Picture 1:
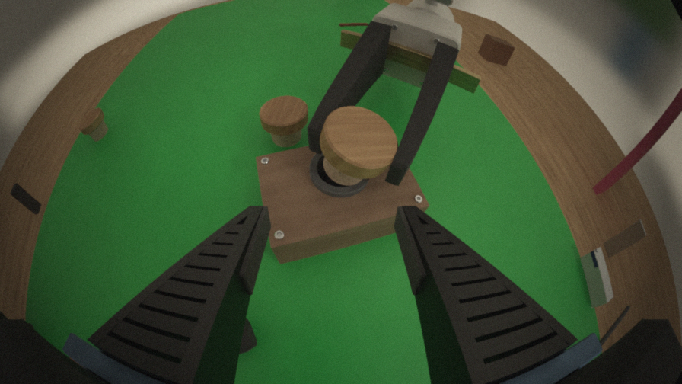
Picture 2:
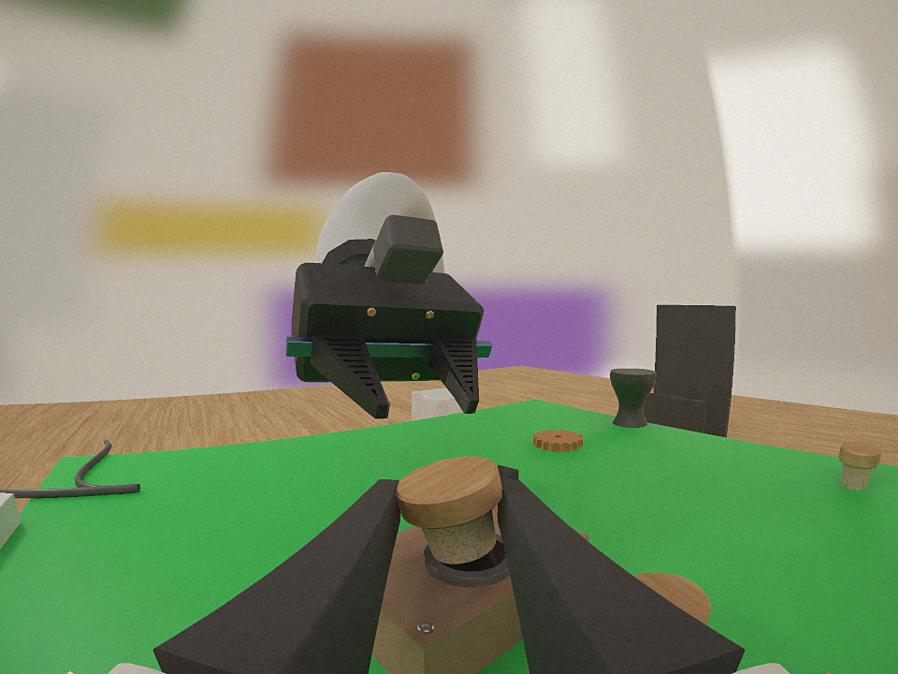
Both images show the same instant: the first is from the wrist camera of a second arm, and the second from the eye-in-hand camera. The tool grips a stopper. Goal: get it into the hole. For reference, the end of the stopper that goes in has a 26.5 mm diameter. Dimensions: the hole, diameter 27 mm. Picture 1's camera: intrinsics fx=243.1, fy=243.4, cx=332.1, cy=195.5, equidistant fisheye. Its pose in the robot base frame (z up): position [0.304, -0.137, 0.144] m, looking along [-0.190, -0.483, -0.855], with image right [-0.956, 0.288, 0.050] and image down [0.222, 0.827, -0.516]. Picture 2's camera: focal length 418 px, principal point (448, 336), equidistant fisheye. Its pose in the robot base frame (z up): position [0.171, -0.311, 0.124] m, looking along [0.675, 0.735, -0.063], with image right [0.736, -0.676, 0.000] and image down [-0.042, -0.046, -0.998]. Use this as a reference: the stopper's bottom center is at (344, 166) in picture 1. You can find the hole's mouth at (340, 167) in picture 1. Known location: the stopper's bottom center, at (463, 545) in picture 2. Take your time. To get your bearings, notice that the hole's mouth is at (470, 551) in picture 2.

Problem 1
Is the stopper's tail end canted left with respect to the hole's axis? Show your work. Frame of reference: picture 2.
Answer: Bottom at (463, 545)
20 mm back along its center line: (451, 499)
If it were straight, that would be at (464, 498)
The difference has a component of 13.0 px left
At about 2.81 px/mm, that's 13.0 / 2.81 = 4.6 mm
Its tail end leans asin(4.6 / 20) = 13° that way, so its bottom points right
Answer: yes
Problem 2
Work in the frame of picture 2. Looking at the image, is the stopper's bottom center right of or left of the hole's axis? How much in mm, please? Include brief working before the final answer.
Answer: Bottom at (463, 545), hole at (470, 551)
Gap along the axis ≈ 3.0 mm
Pushed straight in, it lands at (463, 551)
Its miss has a component of 6.8 px left
Scale that way ≈ 2.67 px/mm
Offset = 6.8 / 2.67 = 2.5 mm
Answer: left, 2.5 mm
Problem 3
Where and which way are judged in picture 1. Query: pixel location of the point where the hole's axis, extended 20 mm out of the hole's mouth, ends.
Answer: (343, 143)
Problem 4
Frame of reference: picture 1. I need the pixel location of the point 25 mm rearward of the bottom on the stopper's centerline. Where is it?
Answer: (360, 139)
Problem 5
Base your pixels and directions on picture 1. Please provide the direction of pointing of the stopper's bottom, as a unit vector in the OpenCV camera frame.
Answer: [-0.26, 0.41, 0.88]
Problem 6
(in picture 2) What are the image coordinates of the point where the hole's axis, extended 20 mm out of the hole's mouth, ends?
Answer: (471, 505)
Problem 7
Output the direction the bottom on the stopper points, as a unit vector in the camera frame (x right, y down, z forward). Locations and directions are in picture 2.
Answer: [0.23, 0.97, 0.06]
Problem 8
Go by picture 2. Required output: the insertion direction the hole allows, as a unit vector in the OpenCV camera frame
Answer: [0.00, 1.00, 0.06]
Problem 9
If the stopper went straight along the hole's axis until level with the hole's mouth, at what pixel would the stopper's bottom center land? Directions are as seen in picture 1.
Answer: (344, 169)
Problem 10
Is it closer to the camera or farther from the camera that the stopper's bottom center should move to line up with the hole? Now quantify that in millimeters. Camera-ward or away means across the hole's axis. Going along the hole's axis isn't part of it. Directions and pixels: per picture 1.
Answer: farther, 0.9 mm
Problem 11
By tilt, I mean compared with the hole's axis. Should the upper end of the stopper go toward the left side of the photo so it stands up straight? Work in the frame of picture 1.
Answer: Yes
